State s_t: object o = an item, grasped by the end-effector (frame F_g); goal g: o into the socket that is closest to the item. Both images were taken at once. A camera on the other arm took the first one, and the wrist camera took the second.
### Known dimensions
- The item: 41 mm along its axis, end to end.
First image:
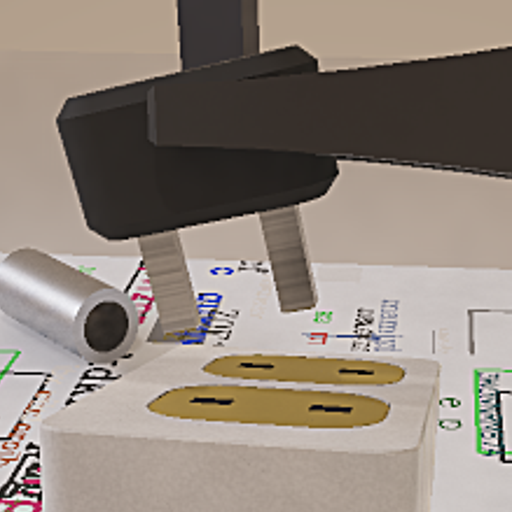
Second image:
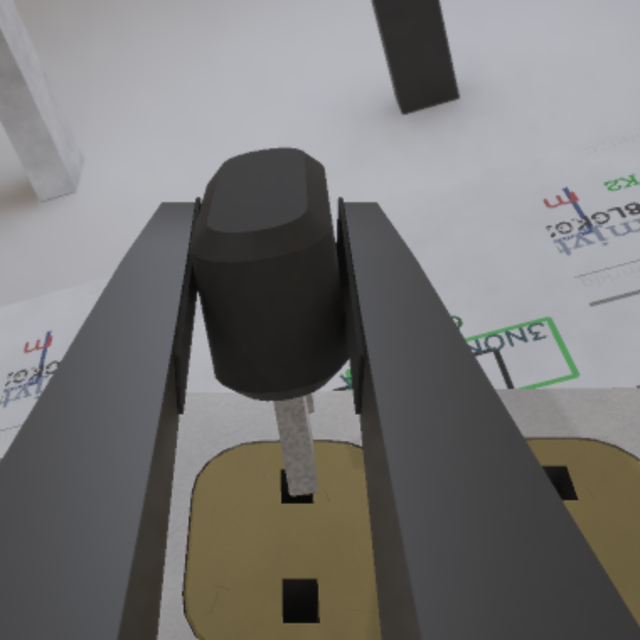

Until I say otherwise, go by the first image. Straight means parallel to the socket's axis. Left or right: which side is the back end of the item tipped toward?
Left
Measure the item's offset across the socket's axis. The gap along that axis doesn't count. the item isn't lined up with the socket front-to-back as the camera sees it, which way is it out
back, away from the camera
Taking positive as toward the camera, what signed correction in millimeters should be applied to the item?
+2 mm
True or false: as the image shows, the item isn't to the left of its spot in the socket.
False
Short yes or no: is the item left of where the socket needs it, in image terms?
Yes
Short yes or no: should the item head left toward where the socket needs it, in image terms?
No
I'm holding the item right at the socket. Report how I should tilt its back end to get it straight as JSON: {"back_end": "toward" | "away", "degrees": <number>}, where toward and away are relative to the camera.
{"back_end": "away", "degrees": 6}
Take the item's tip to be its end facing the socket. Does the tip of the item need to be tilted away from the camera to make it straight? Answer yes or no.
no
